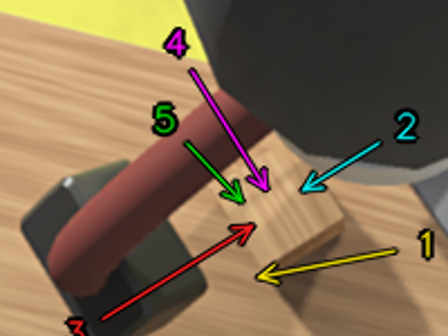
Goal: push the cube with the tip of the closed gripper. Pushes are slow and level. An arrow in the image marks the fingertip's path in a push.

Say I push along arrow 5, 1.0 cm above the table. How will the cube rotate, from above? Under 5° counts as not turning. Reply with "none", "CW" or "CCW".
CCW
